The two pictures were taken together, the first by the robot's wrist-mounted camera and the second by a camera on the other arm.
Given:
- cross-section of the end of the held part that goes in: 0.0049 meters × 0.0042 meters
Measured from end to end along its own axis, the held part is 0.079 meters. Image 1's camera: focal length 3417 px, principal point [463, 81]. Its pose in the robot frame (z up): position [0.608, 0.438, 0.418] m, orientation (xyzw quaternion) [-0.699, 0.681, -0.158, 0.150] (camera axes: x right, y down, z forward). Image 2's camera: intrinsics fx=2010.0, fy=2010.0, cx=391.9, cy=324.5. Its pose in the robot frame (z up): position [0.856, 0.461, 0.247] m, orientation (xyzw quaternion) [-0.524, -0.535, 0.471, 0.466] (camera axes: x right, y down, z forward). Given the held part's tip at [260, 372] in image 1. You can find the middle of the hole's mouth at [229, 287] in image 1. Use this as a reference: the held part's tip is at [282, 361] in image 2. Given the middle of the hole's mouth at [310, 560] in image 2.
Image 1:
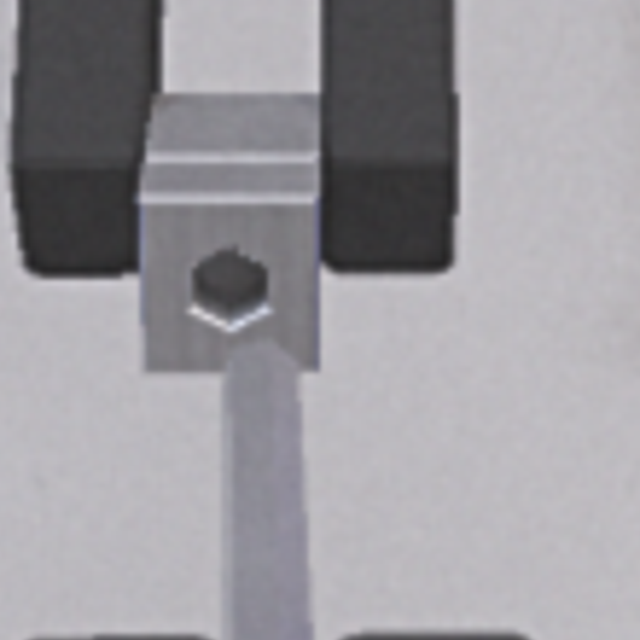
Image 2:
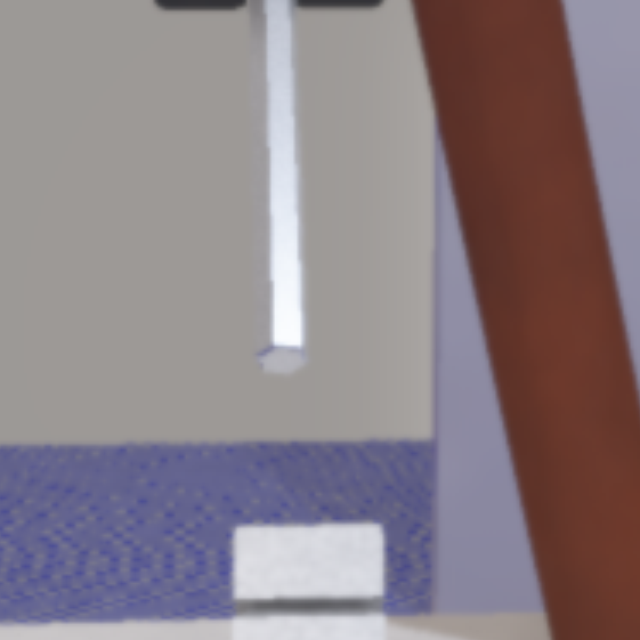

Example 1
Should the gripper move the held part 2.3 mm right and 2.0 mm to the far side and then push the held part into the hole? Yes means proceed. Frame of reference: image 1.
No. That move goes the wrong way. Turn the held part 14.2 degrees counterclockwise, as seen from its back end. Move the held part 2.3 mm left and 2.0 mm to the far side. Then guide it straight in.
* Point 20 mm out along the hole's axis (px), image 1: [220, 407]
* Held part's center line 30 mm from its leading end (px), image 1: [265, 594]
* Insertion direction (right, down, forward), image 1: [-0.04, -0.30, 0.95]
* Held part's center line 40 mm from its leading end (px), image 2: [273, 33]
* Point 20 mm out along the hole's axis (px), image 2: [310, 363]
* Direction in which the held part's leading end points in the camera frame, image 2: [0.06, 0.81, -0.58]
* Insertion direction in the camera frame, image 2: [0.03, 0.81, -0.58]
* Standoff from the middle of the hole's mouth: 19.0 mm
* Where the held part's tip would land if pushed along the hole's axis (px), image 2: [280, 550]
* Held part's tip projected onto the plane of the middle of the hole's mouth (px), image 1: [266, 261]
